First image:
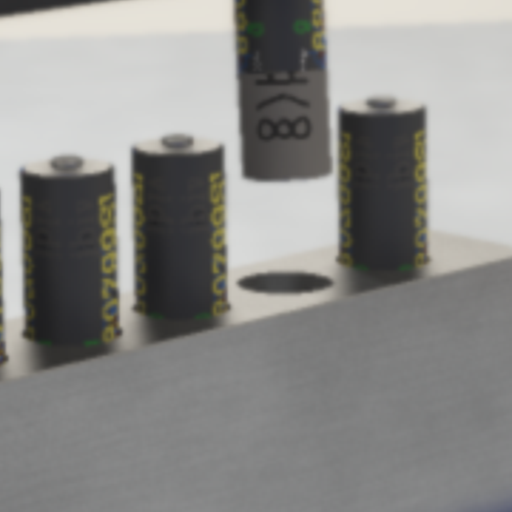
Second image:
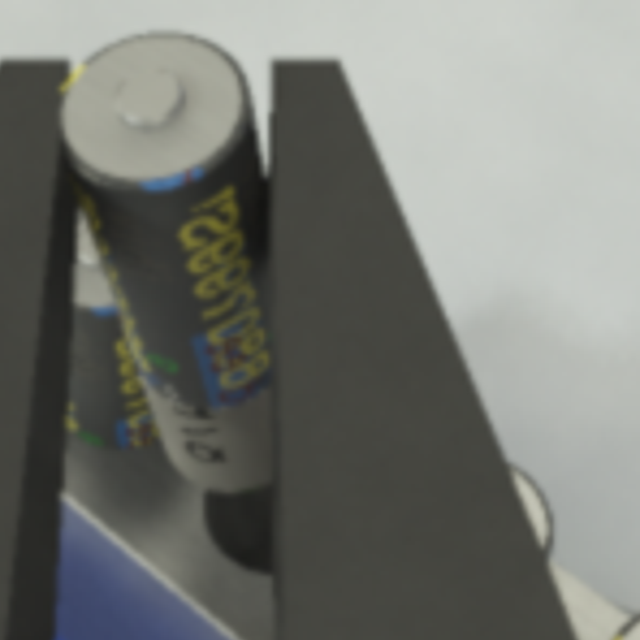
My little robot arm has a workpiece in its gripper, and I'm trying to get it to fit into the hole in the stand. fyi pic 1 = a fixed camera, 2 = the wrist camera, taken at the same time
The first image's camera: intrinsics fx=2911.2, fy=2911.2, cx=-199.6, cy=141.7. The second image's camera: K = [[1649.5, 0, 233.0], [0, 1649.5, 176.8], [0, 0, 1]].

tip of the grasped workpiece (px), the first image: (287, 177)
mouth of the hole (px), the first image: (284, 282)
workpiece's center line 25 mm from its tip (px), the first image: (279, 19)
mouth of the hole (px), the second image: (276, 505)
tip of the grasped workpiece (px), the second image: (237, 425)
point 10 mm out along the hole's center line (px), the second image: (276, 459)
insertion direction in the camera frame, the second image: [0.03, 0.61, 0.79]
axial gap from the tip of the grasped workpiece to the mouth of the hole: 16.3 mm
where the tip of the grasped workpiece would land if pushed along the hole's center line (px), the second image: (241, 503)
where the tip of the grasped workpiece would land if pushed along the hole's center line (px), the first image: (288, 277)
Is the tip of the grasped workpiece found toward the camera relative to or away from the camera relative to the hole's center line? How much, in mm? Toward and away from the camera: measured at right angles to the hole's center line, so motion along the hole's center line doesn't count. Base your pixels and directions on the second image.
away, 0.4 mm
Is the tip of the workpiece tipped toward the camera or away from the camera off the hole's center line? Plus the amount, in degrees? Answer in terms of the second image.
away, 2°
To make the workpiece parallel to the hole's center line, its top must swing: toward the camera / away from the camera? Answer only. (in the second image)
away
